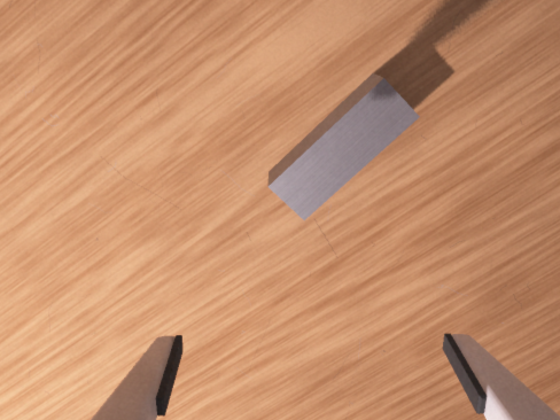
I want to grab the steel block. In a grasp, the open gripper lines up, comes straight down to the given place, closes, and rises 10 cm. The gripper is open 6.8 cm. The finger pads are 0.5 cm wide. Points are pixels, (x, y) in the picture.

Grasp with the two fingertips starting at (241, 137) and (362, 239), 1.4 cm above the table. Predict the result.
It's held firmly, and lifts cleanly.
